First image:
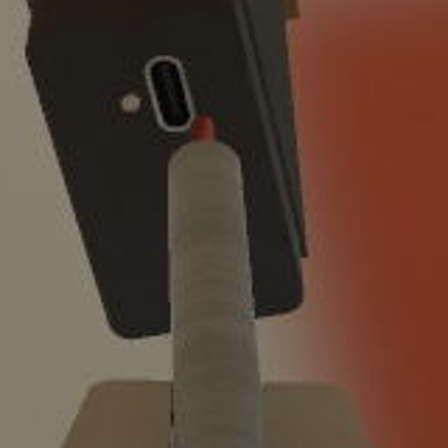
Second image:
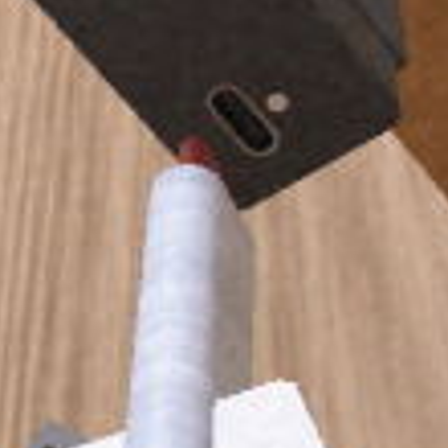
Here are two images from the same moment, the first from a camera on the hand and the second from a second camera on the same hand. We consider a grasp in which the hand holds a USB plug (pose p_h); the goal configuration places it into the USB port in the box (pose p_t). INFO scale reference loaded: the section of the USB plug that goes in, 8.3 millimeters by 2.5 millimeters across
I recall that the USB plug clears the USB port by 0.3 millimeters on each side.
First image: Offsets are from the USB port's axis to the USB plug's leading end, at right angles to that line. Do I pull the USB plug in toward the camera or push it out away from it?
Pull it in toward the camera, 1.4 mm.

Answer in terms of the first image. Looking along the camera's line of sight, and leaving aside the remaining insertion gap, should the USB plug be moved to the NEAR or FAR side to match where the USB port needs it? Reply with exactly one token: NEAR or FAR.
NEAR

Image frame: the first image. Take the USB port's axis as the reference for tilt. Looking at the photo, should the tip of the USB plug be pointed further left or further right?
It should be pointed further right.

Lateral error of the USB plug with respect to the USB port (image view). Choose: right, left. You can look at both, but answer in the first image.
Right

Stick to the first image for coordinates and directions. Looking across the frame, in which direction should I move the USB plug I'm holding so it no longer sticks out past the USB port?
To the left.

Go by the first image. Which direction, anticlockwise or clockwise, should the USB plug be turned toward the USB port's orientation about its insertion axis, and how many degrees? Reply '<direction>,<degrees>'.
anticlockwise,12

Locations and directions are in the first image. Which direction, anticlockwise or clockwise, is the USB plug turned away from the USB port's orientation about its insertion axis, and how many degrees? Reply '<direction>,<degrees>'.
clockwise,12
